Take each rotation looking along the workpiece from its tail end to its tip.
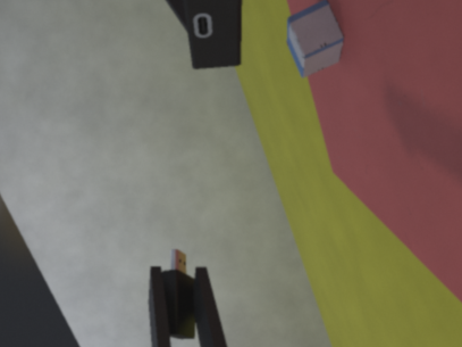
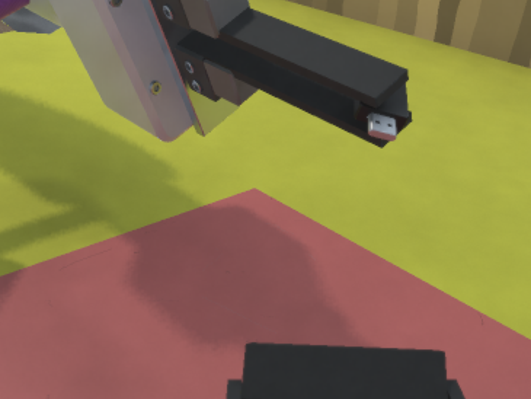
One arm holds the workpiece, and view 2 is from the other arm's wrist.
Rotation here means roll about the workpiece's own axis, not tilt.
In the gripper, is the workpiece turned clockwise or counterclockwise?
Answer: counterclockwise
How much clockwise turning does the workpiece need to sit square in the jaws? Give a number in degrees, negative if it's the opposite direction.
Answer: 29
